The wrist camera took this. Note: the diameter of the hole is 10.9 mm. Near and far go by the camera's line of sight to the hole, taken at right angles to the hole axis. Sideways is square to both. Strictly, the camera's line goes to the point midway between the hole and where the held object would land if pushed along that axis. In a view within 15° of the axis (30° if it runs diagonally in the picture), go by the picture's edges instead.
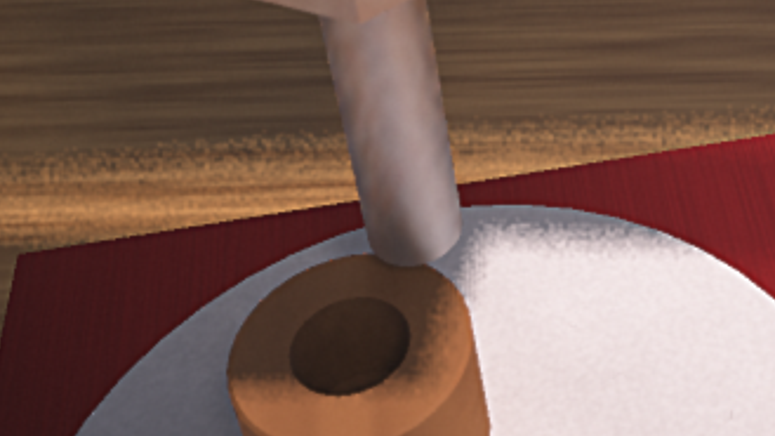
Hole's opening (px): (350, 345)
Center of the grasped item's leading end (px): (415, 228)
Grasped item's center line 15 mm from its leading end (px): (394, 118)
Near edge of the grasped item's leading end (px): (424, 263)
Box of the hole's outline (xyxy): [289, 297, 410, 396]
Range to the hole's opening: 15.6 cm
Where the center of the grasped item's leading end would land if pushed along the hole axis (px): (418, 245)

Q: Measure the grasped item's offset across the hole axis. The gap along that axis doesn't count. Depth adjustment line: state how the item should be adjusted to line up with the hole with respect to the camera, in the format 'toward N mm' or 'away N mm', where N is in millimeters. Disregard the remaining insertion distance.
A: toward 9 mm

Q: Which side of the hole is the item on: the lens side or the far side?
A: the far side
